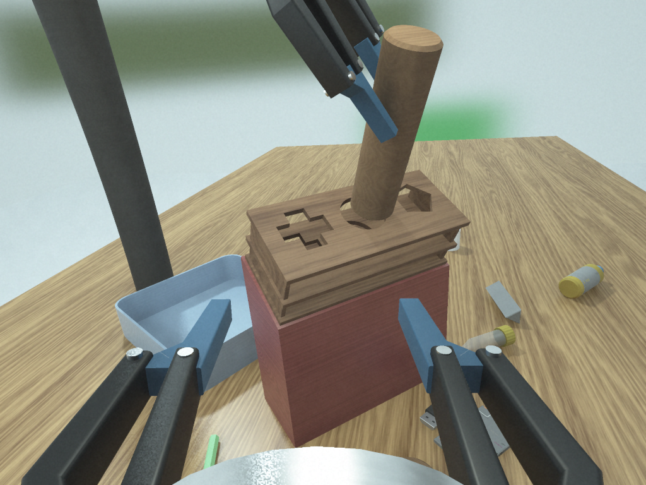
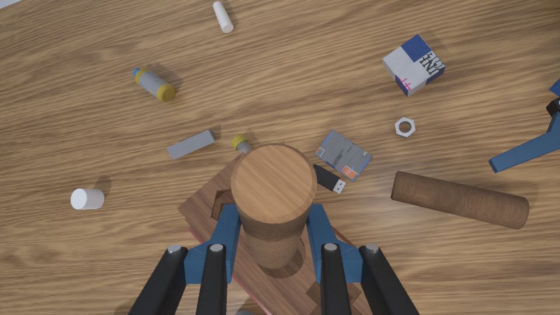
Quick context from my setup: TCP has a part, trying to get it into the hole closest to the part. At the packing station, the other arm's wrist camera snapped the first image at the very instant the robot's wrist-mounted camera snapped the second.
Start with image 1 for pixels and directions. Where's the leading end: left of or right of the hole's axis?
right

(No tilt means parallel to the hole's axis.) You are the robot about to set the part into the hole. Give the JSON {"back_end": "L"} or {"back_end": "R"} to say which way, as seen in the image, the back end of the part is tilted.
{"back_end": "L"}

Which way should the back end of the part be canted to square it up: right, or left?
It should be canted right.

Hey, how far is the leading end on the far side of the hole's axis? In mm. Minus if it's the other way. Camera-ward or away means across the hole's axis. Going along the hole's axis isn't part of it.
5

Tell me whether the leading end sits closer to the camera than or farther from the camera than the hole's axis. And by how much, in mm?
5 mm farther
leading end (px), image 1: (371, 207)
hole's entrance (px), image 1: (363, 212)
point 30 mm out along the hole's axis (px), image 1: (373, 179)
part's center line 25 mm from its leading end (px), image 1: (378, 179)
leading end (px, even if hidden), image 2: (273, 244)
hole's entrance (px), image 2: (280, 252)
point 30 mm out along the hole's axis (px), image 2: (281, 240)
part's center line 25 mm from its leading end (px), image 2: (273, 236)
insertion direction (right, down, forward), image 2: [-0.02, 0.48, 0.88]
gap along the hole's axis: 3 mm
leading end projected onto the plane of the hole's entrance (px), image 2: (273, 245)
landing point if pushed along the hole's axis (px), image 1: (370, 210)

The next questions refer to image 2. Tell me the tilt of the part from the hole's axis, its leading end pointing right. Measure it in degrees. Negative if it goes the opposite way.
0
